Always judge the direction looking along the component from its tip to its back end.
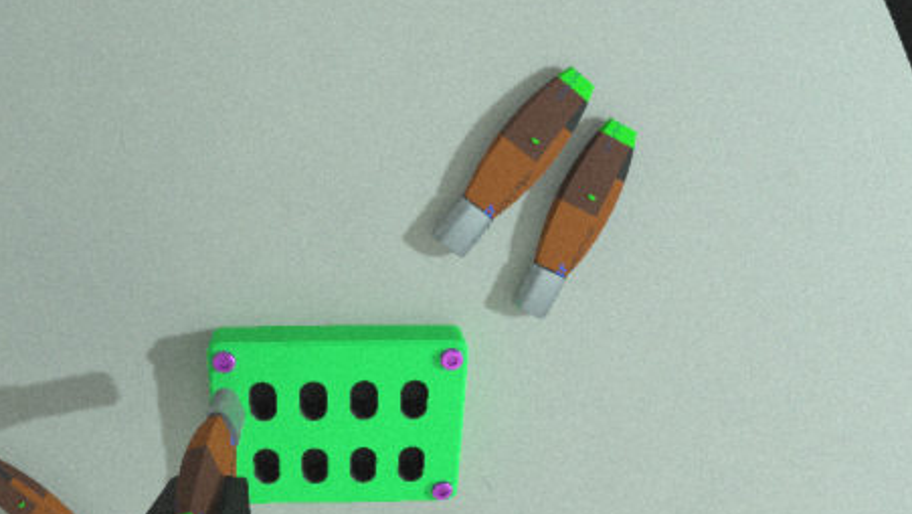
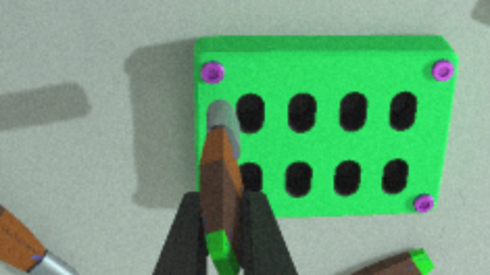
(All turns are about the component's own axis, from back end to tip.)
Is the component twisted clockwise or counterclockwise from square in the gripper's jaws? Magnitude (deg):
19° clockwise
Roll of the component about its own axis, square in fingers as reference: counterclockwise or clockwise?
clockwise
